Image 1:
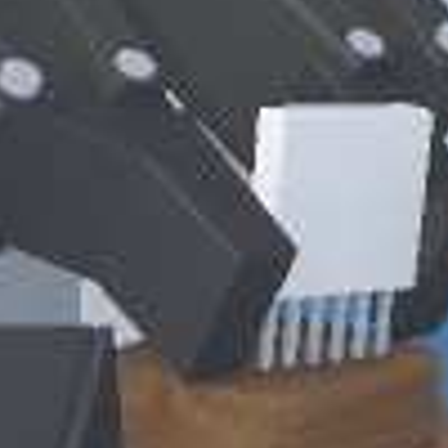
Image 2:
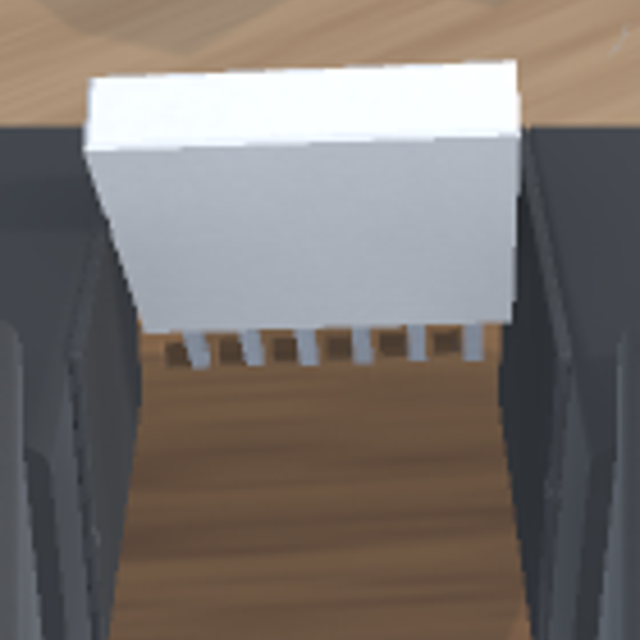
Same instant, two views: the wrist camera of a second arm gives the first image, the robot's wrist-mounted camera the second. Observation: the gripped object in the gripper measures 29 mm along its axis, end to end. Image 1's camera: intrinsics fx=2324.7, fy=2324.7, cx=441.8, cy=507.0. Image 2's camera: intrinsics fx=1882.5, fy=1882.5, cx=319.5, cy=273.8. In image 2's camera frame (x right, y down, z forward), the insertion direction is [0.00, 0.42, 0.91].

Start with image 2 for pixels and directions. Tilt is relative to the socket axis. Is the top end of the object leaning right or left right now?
Left
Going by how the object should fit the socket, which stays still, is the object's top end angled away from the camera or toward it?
The top end is angled 4 degrees away from the camera.
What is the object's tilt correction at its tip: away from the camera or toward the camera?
The tip needs 4° away from the camera.
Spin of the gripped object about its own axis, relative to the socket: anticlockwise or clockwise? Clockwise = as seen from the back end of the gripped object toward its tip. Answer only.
clockwise
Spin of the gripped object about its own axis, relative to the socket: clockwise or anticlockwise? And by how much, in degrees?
3 degrees clockwise
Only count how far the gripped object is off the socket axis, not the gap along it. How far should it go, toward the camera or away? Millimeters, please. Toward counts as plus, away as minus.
-1.0 mm
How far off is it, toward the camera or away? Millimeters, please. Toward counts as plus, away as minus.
+1.0 mm
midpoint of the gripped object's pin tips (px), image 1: [323, 360]
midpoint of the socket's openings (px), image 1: [339, 366]
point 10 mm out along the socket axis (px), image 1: [339, 282]
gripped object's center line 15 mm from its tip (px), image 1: [336, 233]
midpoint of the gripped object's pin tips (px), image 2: [336, 356]
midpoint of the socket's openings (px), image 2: [311, 347]
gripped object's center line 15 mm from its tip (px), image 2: [319, 241]
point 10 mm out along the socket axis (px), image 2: [311, 283]
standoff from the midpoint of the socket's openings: 0.8 mm
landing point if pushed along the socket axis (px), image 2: [336, 361]
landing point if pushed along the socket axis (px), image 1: [323, 367]
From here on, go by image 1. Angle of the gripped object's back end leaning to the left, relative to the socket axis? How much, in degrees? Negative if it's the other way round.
-6
